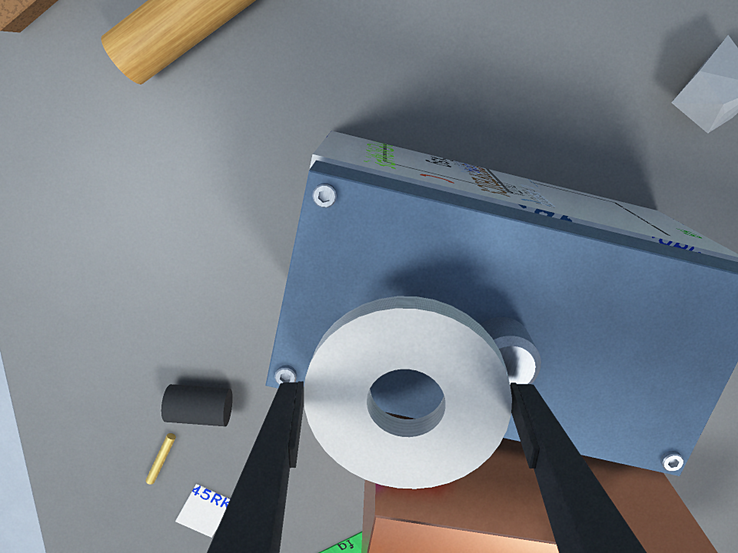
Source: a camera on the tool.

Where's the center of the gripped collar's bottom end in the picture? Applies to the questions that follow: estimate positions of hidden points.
(407, 387)
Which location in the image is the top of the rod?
(509, 368)
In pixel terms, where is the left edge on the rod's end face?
(484, 374)
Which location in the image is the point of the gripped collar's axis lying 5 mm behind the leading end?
(406, 397)
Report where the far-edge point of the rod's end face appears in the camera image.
(513, 390)
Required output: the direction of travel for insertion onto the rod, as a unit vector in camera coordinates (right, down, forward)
[0.02, -0.34, 0.94]
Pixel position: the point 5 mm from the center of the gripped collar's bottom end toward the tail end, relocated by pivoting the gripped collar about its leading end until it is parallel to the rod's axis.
(407, 397)
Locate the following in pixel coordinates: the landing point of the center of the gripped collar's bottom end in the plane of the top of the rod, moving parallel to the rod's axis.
(406, 383)
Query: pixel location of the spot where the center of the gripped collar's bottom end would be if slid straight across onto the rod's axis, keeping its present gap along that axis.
(511, 372)
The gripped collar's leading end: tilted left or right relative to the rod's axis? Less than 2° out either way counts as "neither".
Right
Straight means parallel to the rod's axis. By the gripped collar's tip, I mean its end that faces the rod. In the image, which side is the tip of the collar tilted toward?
Right
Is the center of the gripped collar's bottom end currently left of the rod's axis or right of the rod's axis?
Left
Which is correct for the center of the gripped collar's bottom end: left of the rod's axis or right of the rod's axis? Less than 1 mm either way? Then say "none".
Left
